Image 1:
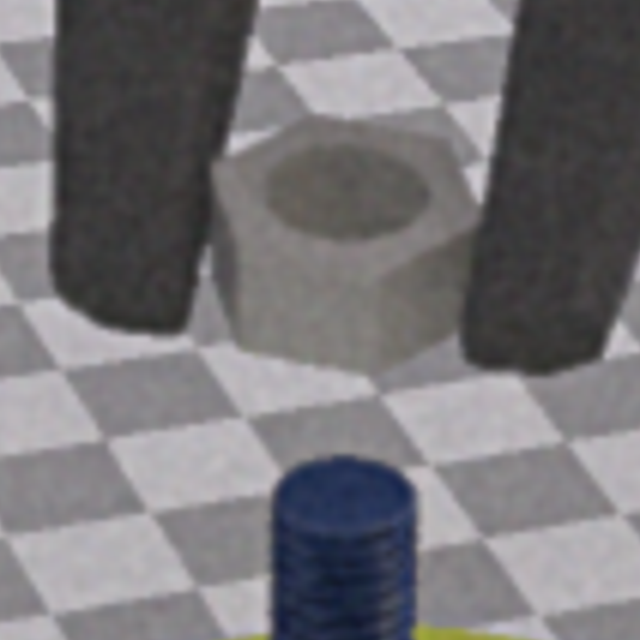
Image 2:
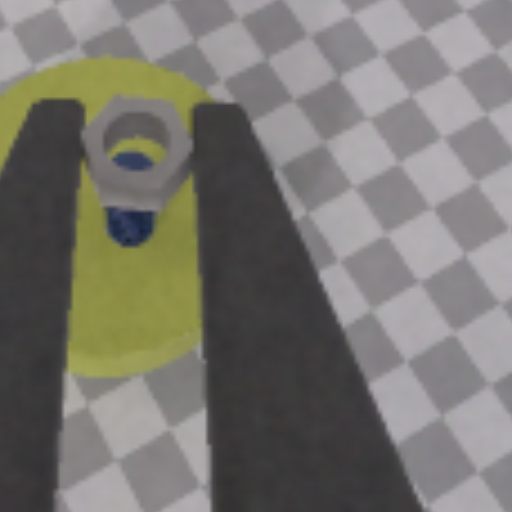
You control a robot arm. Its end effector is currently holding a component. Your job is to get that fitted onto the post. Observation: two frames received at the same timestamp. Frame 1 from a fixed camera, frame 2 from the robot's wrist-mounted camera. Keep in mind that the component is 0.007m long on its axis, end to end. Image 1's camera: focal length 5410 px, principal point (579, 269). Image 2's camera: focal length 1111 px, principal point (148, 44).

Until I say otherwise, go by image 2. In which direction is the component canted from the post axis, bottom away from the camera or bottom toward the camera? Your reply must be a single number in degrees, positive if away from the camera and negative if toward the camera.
-7.0
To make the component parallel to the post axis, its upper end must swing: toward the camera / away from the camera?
toward
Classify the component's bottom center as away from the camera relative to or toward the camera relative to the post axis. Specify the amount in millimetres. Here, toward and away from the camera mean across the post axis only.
2.7 mm toward
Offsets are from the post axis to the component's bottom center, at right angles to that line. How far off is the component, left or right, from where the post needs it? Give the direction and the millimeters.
0.9 mm right
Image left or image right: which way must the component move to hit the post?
Image left
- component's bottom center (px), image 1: (343, 298)
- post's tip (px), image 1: (345, 491)
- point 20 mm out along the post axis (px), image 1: (355, 157)
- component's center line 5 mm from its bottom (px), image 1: (345, 220)
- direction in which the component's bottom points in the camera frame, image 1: [-0.05, 0.81, 0.59]
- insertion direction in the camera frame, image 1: [-0.05, 0.87, 0.49]
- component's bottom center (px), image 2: (137, 166)
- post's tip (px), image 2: (131, 175)
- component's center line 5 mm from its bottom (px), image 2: (137, 147)
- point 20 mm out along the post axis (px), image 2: (131, 116)
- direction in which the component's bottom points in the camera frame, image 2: [0.00, 0.57, 0.82]
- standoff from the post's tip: 10.1 mm
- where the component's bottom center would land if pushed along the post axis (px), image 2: (136, 193)
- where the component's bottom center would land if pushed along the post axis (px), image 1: (338, 463)
